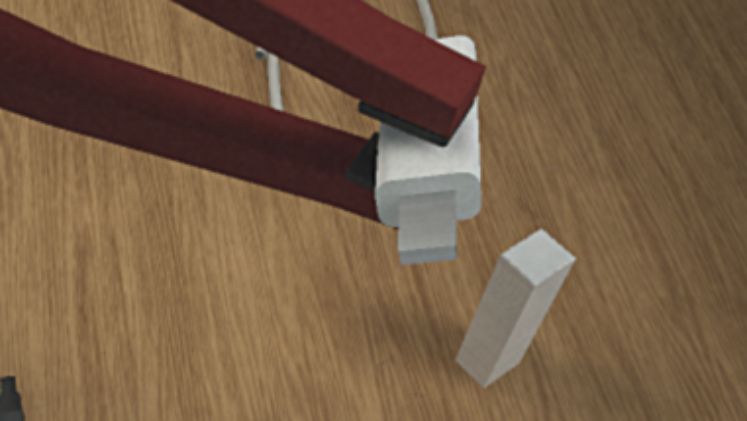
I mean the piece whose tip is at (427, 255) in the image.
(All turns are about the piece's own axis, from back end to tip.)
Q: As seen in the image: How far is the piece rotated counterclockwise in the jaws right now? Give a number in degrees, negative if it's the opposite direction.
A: +17

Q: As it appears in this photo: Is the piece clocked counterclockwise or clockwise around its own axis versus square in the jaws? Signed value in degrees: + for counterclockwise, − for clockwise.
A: +17
